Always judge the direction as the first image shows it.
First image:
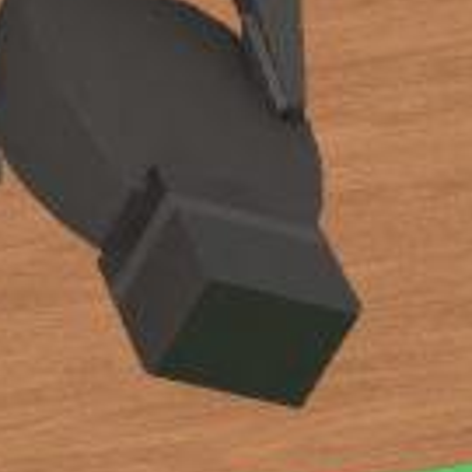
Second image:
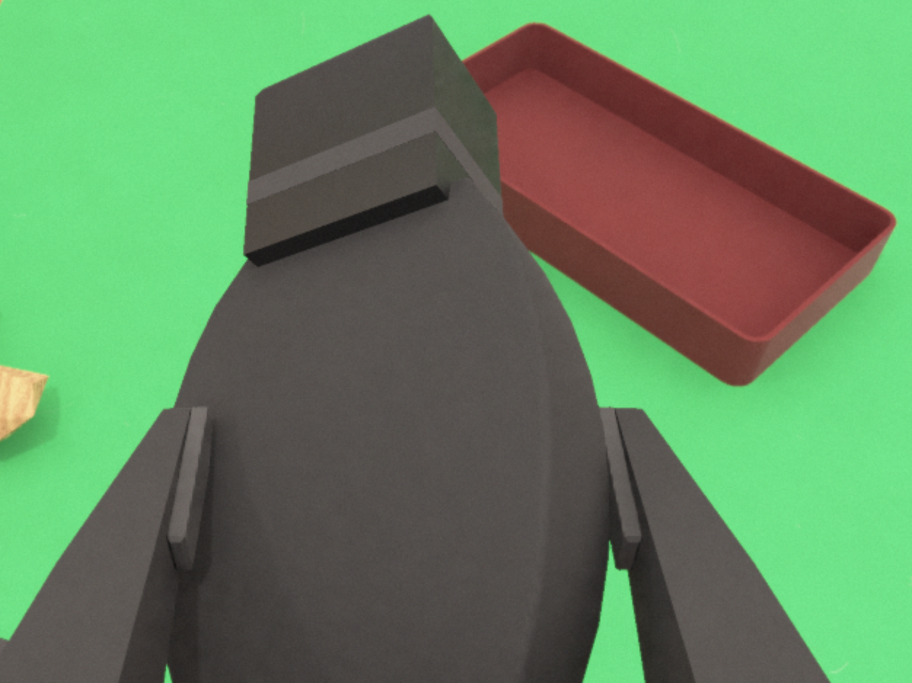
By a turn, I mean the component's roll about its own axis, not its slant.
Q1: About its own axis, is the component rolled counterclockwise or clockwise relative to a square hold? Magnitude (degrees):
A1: 30° clockwise
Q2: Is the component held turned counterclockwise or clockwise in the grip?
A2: Clockwise
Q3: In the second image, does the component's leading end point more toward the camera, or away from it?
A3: Away
